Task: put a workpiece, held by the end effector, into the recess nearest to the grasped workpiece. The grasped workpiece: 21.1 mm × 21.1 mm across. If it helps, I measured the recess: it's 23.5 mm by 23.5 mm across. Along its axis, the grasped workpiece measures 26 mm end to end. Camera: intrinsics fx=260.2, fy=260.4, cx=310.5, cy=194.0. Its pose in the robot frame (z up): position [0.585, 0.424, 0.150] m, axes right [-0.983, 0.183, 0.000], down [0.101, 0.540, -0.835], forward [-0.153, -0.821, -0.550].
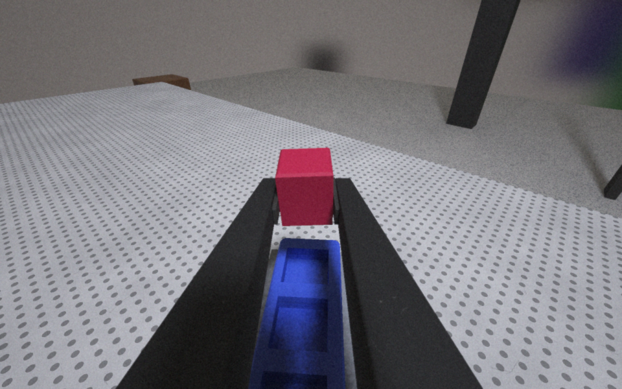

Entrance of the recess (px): (306, 264)
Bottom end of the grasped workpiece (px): (307, 210)
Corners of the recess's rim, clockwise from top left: (287, 247), (328, 249), (328, 284), (280, 281)
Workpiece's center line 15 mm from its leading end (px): (306, 183)
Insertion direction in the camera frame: [0.00, 0.84, 0.55]
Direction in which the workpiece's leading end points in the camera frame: [0.04, 0.80, 0.60]
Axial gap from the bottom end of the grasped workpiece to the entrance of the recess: 36 mm
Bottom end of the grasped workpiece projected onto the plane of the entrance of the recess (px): (308, 265)
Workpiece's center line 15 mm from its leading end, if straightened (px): (307, 182)
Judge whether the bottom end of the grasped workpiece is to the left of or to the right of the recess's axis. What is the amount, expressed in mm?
Right, 1 mm
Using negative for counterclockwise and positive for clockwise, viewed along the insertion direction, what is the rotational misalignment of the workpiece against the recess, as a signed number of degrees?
-4°
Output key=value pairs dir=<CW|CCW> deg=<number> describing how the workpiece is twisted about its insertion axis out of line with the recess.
dir=CCW deg=4
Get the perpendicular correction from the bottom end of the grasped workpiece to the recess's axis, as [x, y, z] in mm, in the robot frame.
[0.9, -0.5, 0.0]
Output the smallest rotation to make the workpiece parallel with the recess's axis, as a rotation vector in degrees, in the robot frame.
[3, -3, 0]
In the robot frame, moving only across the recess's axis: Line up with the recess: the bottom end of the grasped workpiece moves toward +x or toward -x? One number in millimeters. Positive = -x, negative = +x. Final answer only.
-1
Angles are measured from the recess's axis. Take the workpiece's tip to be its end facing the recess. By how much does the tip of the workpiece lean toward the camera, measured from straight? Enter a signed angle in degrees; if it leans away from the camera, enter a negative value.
-4°
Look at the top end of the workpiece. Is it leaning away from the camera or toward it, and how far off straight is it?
Toward the camera, 4 degrees
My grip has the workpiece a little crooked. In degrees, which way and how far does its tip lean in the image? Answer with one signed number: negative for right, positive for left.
-2°
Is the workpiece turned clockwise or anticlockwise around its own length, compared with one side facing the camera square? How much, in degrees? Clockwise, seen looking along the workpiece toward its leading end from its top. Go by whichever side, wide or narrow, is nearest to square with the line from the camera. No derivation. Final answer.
Clockwise, 3 degrees
